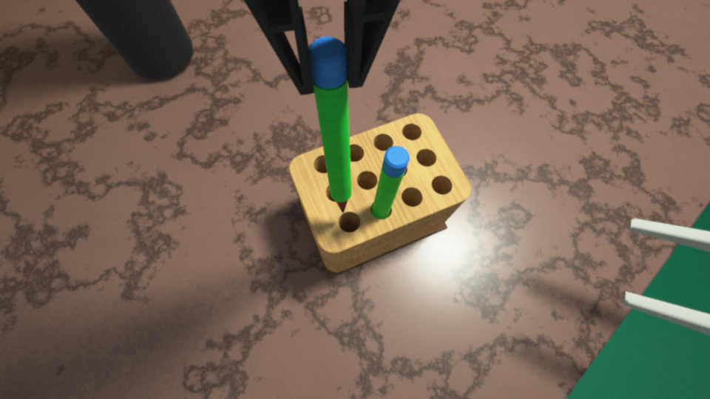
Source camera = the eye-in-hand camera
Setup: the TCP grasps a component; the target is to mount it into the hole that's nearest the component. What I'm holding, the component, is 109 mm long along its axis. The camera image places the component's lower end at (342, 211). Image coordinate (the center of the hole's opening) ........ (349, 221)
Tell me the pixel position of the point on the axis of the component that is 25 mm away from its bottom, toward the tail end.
(340, 191)
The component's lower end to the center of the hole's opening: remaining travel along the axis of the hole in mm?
12 mm
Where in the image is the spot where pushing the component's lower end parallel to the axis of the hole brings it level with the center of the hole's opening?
(343, 218)
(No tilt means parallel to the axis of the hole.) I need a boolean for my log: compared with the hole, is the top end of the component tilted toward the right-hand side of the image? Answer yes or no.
no
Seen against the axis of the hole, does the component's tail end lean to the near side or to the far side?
far side
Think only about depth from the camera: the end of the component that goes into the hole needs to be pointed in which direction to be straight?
Away from the camera
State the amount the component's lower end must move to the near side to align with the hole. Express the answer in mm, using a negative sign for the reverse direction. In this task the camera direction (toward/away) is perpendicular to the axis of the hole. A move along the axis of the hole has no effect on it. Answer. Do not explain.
+2
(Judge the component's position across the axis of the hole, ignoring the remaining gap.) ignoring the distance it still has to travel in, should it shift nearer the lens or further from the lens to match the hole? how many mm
nearer the lens, 2 mm
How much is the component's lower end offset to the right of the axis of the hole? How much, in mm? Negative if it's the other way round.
-4
